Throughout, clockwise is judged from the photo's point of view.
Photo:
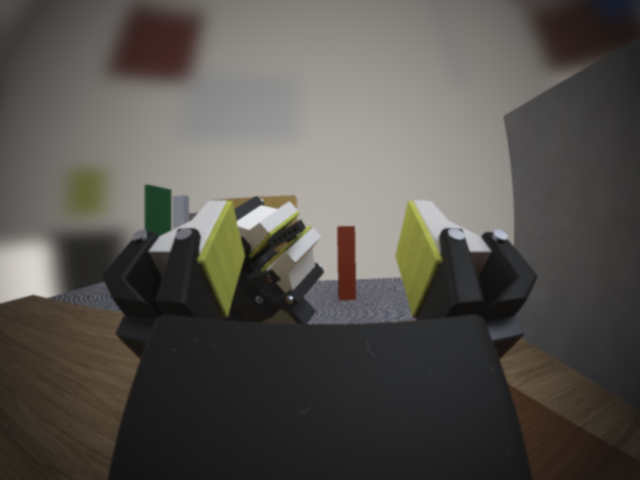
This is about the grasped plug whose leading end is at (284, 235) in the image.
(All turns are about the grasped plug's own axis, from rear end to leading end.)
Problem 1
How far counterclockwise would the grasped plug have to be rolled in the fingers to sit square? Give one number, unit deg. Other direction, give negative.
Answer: +11
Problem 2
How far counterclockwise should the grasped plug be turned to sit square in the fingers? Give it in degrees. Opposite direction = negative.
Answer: +11
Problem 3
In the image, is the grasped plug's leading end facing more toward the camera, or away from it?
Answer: Toward
